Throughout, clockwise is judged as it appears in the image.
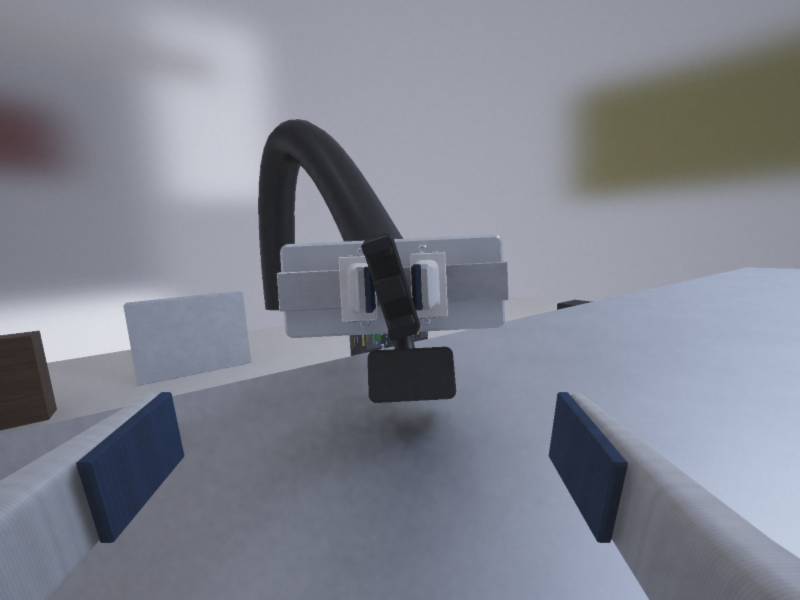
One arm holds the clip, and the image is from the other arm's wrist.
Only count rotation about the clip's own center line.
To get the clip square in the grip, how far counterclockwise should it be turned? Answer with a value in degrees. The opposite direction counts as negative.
-14
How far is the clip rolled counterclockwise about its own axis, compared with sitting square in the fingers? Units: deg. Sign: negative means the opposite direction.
14
